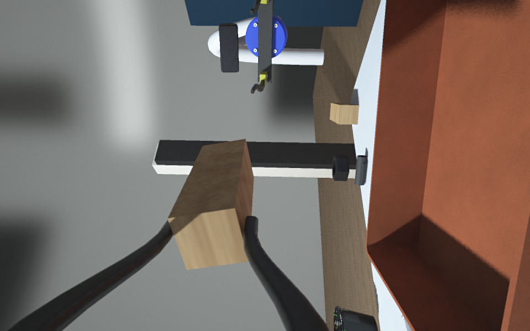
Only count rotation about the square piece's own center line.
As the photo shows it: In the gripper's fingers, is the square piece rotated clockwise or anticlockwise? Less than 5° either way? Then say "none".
anticlockwise
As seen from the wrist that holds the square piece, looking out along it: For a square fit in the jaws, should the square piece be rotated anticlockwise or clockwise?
clockwise
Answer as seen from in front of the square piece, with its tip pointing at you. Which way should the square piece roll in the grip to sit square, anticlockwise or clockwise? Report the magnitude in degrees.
anticlockwise, 10.4°
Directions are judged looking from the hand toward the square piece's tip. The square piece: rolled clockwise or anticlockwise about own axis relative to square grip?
anticlockwise
